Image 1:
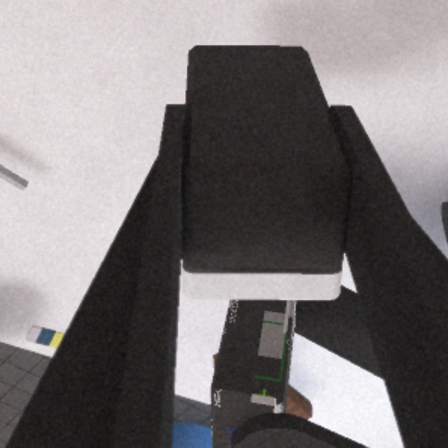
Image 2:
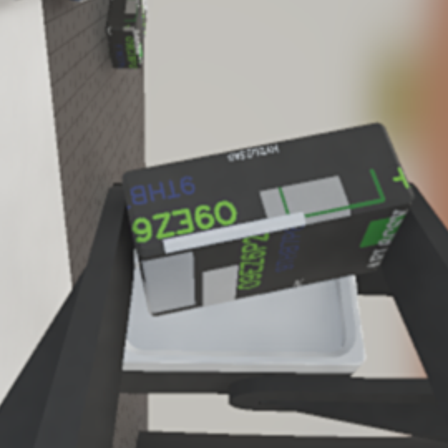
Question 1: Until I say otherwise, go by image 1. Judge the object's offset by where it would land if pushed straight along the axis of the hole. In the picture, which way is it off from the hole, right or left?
right
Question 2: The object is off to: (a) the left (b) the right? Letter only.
b
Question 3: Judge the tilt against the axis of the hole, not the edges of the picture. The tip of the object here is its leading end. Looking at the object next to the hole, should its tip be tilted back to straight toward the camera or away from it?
Its tip should be tilted back away from the camera.
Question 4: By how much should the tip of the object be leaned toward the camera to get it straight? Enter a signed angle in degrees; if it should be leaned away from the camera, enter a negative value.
-5°
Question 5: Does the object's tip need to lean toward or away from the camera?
It needs to lean away from the camera.
